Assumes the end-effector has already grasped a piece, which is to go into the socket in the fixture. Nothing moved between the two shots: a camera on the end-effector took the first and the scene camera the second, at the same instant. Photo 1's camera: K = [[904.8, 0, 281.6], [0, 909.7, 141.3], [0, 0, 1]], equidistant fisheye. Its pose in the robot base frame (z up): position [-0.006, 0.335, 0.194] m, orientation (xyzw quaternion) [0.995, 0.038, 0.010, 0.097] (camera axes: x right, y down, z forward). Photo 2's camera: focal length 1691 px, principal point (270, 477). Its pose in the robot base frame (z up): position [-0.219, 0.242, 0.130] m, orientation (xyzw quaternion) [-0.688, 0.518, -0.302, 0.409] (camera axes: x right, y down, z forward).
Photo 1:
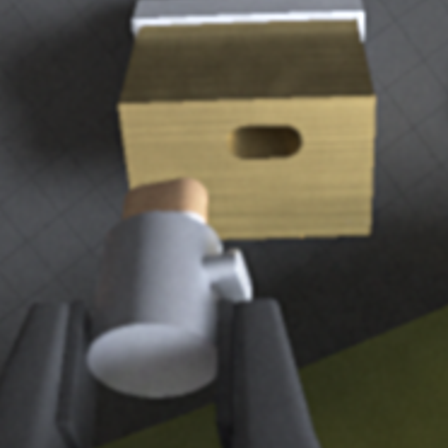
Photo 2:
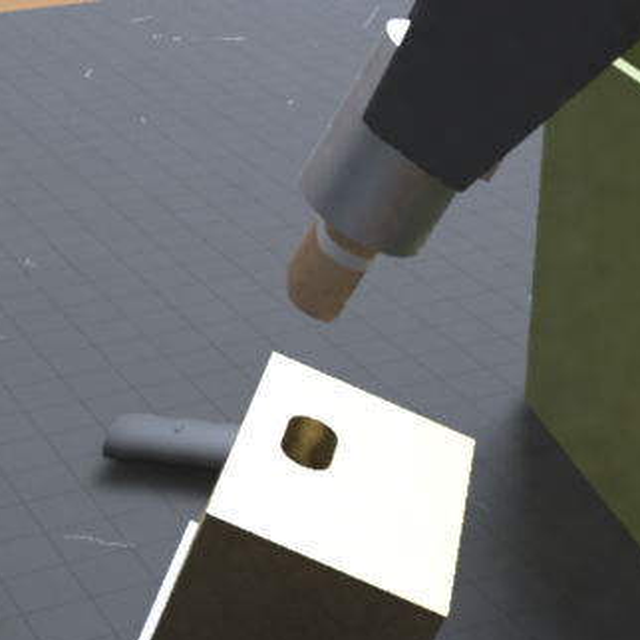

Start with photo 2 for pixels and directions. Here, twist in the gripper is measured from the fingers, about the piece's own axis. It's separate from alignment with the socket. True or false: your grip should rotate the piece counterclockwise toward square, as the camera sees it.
False

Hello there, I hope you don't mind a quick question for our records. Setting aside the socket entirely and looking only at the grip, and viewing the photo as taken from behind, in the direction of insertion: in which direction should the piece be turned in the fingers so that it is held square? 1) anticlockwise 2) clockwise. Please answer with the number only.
2

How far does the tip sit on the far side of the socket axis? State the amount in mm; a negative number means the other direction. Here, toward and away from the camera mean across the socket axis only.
-17

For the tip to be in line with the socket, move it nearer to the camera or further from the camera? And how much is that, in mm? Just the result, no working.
further, 17 mm

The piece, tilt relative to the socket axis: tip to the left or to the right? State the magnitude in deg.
left, 7°

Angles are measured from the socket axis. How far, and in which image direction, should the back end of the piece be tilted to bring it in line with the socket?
7° to the left

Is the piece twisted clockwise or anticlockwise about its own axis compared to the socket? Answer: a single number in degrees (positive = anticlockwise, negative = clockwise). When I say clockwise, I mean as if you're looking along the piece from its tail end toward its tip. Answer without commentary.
+11

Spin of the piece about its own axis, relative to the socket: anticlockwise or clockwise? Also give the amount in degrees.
anticlockwise, 11°
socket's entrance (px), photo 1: (264, 142)
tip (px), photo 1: (165, 196)
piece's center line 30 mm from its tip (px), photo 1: (155, 335)
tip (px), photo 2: (310, 292)
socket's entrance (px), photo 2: (309, 442)
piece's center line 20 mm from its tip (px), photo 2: (388, 165)
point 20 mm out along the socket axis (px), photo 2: (362, 330)
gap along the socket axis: 30 mm
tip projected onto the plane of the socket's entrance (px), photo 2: (230, 472)
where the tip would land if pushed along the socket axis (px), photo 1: (177, 106)
